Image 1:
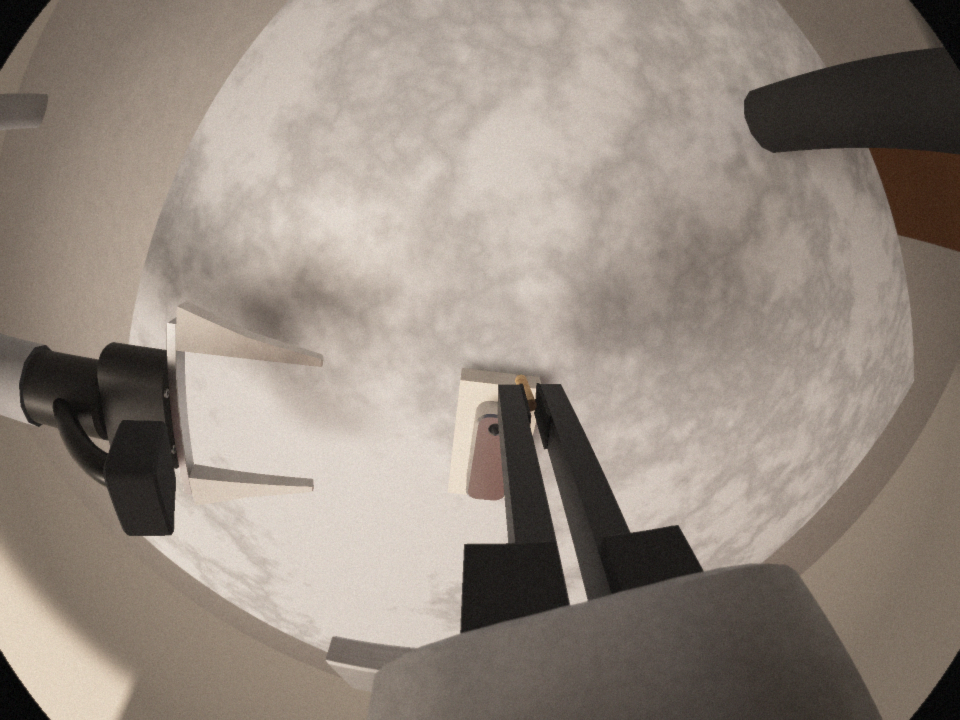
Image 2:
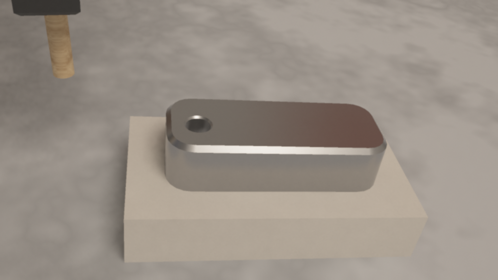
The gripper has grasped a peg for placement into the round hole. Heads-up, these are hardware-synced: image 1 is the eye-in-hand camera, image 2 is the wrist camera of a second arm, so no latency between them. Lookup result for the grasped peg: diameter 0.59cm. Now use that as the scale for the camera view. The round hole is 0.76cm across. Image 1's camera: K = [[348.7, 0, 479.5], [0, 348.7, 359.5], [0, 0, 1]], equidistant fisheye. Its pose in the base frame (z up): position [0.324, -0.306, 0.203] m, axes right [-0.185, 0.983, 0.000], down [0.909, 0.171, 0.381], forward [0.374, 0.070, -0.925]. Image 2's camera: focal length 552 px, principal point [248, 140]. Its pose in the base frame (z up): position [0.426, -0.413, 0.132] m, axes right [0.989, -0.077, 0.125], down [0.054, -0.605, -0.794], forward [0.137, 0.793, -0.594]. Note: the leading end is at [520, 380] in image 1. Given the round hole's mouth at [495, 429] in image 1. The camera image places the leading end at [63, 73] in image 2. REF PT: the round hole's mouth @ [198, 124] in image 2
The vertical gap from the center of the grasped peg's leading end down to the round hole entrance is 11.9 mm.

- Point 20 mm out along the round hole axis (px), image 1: [496, 450]
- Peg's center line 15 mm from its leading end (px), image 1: [525, 392]
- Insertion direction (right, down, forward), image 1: [0.00, -0.38, 0.92]
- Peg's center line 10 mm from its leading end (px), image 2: [59, 41]
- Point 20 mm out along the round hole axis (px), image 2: [203, 66]
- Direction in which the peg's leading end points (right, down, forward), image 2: [-0.07, 0.81, 0.58]
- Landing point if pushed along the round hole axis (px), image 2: [66, 108]
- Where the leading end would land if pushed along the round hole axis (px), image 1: [518, 370]

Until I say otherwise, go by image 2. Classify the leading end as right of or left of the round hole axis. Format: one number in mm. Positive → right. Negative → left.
-38.5

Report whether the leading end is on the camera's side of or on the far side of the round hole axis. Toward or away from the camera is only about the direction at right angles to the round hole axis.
Far side

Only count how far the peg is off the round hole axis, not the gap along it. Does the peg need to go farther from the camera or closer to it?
Closer to the camera, by 7.8 mm.

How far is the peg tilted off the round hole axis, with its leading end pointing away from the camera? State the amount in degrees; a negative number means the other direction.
-1.7
